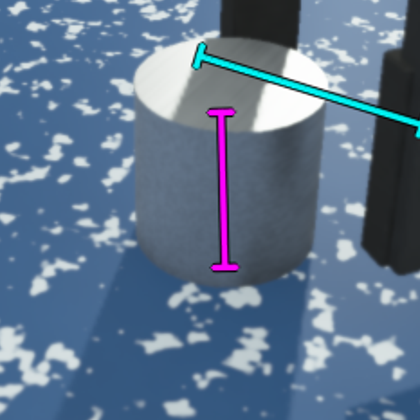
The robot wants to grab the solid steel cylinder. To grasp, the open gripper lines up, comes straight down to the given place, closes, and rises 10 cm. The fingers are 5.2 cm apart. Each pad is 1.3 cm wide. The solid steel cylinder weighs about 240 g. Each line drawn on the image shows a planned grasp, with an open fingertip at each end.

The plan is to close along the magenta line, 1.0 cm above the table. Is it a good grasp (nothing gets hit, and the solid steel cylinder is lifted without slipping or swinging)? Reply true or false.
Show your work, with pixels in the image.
Open fingertips: (224, 267) and (221, 112)
Way in: clear.
The fingers overlap it by 2.3 cm from their tips.
Width at the pads: 3.4 cm
Once gripped, the pads press on it head-on.
Weight: about 240 g
Center of mass: (227, 158), 0.1 cm horizontally from the middle of where it's gripped
The pads can hold that.
Answer: true
